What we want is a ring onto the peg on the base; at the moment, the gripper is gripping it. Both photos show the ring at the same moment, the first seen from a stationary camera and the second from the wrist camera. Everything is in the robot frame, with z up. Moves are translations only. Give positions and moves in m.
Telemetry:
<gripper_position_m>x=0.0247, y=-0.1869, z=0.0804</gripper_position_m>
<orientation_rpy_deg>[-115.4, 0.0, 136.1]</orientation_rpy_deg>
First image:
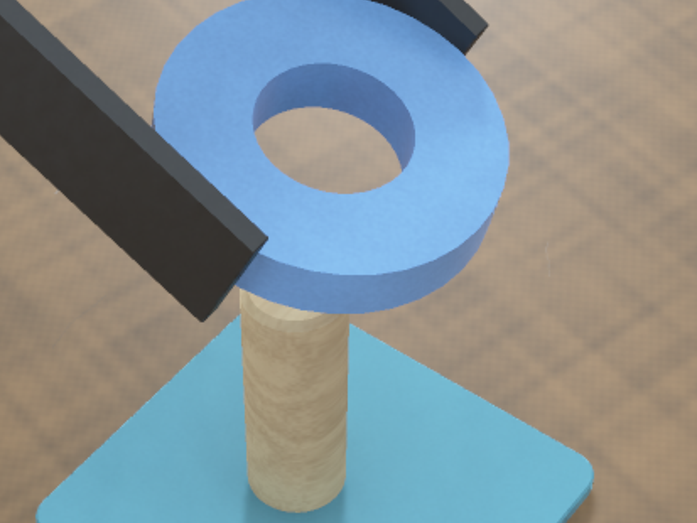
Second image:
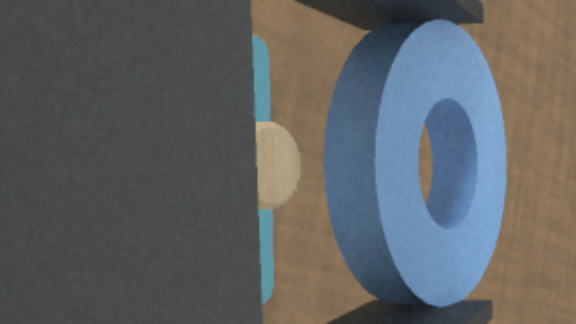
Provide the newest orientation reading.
[-115.4, 0.0, 136.1]
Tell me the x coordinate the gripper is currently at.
0.0247
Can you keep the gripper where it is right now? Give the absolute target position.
x=0.0247, y=-0.1869, z=0.0804
